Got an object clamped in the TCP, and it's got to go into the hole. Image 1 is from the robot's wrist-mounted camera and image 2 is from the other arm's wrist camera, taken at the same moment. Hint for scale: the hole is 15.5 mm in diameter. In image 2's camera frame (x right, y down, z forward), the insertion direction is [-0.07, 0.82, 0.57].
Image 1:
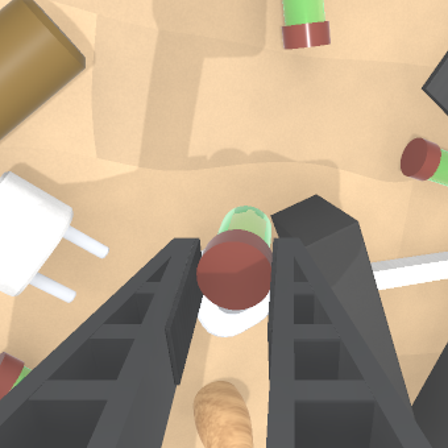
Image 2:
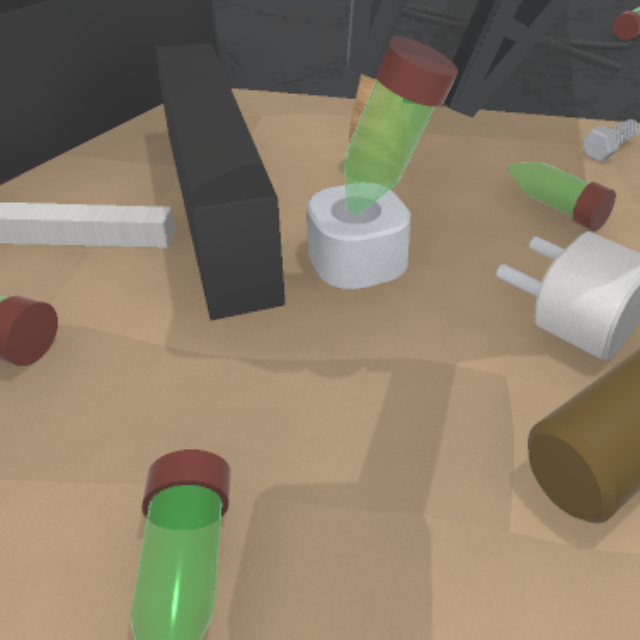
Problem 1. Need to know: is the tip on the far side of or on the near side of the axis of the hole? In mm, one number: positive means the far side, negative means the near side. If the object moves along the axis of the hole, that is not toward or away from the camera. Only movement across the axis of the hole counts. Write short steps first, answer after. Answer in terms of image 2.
Image 2: tip at [353, 209], hole at [356, 209]
Image 1: tip at [250, 215], hole at [235, 295]
Let g be the gap along the axis, d the offset away from image 2's camera, and s the offset to the right in image 2
s ≈ -0.7 mm
In image 2 it looks 0.0 mm out along the axis: 0.84 g + 0.54 d = 0.0
In image 1 it looks -18.5 mm out along the axis: 0.5 g + 0.81 d - 0.32 s = -18.5
Solving: g = 24.6 mm, d = -38.3 mm
Final answer: -38.3

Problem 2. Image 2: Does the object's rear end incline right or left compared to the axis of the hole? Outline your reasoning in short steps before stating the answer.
Tip at [353, 209]
30 mm back along its center line: [402, 100]
If it were straight, that would be at [354, 91]
The difference has a component of 48.5 px right
At about 4.67 px/mm, that's 48.5 / 4.67 = 10.4 mm
Its rear end leans asin(10.4 / 30) = 20° that way, so its tip points left
Final answer: Right
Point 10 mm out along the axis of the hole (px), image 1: [242, 308]
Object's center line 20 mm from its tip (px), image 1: [243, 240]
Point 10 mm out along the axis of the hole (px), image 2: [356, 181]
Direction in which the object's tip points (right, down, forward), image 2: [-0.41, 0.77, 0.49]
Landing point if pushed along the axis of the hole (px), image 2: [353, 291]
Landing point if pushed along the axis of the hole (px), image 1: [230, 193]

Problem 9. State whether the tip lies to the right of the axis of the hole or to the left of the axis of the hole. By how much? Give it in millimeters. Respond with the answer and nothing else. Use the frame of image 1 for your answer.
0.3 mm left
